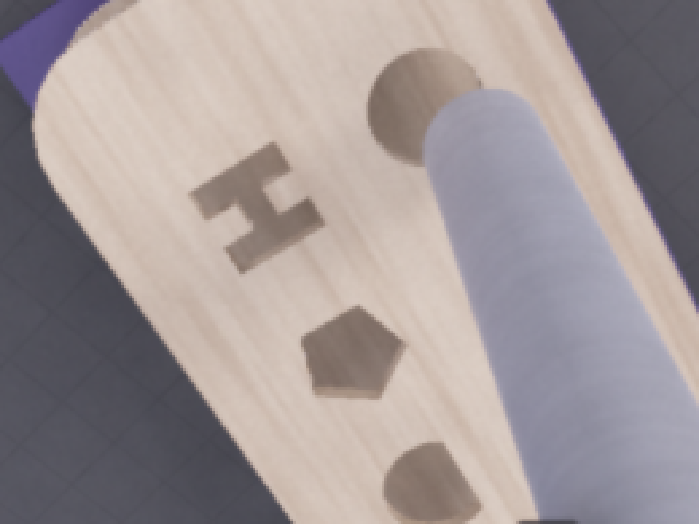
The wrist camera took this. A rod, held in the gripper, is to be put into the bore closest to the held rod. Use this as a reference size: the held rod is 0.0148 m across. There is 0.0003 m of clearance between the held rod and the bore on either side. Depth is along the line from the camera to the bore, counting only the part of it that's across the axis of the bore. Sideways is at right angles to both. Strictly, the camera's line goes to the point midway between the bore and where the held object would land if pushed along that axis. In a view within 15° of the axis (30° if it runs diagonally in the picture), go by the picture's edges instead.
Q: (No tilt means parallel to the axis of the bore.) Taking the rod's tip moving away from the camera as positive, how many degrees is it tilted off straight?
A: -7°
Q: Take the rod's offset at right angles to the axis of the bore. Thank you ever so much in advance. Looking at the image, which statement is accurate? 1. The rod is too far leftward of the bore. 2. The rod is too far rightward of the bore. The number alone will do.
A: 2
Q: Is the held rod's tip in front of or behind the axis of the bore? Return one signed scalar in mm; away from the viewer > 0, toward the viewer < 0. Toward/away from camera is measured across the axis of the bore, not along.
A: 4.5
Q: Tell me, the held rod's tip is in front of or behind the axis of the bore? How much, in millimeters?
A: Behind, 4.5 mm
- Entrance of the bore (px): (426, 108)
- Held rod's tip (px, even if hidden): (481, 143)
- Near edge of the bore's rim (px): (395, 58)
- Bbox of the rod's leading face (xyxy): [431, 94, 532, 189]
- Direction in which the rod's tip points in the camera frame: [-0.02, -0.58, 0.82]
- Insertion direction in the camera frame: [-0.01, -0.46, 0.89]
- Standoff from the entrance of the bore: 11.0 mm
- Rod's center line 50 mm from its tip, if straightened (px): (581, 293)
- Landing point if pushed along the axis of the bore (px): (467, 121)
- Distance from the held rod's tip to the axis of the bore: 5.8 mm
